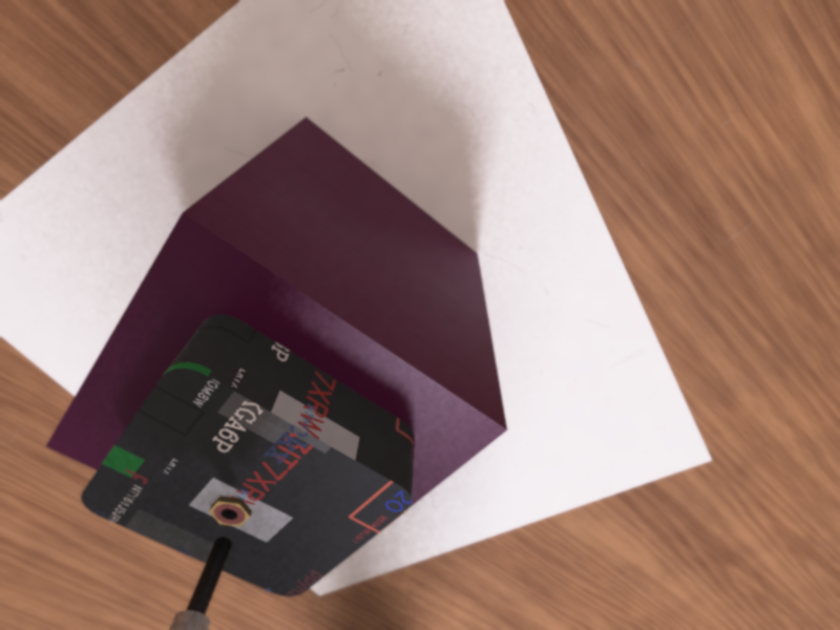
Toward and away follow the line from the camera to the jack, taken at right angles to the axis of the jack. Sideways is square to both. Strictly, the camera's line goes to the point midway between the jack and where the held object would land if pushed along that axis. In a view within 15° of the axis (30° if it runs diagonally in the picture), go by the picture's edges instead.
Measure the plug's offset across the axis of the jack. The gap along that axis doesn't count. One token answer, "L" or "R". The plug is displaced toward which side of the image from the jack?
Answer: R

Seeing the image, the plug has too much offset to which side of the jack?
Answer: The right

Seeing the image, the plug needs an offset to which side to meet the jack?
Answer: The left

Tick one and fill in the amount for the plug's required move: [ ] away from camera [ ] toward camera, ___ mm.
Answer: Away from camera, 5 mm

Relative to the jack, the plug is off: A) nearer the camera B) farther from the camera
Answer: A
